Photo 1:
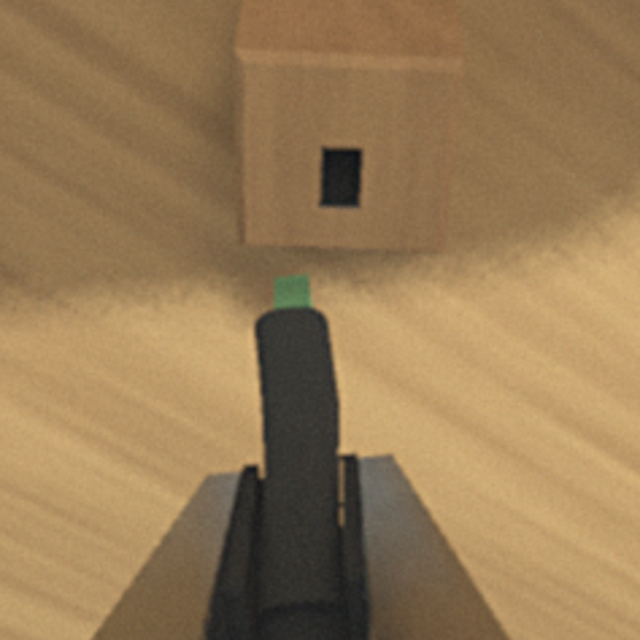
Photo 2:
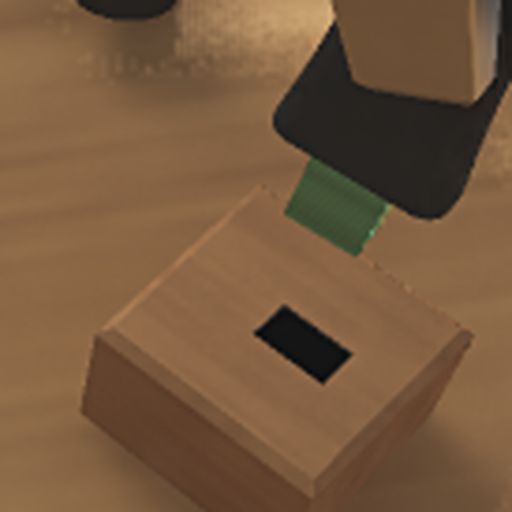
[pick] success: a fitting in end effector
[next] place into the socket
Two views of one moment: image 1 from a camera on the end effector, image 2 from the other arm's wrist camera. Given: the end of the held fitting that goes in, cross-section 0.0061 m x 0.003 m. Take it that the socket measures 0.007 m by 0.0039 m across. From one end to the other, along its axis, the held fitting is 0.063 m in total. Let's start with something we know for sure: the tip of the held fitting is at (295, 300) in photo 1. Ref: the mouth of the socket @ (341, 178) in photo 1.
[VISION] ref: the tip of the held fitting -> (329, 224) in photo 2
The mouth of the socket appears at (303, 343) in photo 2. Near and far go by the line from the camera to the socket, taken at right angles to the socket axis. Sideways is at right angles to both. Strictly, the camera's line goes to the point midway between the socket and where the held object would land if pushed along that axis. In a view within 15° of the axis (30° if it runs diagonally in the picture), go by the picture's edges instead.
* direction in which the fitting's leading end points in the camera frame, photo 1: [-0.08, -0.64, 0.77]
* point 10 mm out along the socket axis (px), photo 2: (331, 273)
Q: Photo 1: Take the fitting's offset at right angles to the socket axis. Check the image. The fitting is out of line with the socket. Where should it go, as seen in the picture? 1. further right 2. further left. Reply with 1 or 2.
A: 1
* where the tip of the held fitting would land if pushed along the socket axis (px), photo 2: (273, 370)
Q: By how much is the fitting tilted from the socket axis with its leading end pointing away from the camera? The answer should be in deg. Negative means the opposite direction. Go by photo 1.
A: -4
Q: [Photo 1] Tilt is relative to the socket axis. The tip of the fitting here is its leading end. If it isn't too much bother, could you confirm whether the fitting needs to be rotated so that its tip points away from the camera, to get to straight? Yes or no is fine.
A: Yes
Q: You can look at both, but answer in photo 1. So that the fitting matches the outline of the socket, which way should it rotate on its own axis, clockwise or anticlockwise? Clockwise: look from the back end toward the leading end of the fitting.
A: clockwise
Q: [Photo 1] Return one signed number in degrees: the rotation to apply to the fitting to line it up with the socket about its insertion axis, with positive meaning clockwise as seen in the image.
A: 8
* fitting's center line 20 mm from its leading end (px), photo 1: (303, 487)
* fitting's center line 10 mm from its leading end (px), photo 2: (378, 131)
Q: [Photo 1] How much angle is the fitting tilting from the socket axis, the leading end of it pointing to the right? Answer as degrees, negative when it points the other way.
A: -4
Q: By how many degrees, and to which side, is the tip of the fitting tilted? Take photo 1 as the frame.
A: 4° to the left
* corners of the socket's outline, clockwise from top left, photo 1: (322, 147), (362, 149), (358, 208), (320, 206)
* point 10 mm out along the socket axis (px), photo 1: (339, 237)
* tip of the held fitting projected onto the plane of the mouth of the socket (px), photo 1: (303, 176)
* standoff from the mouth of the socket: 1.97 cm
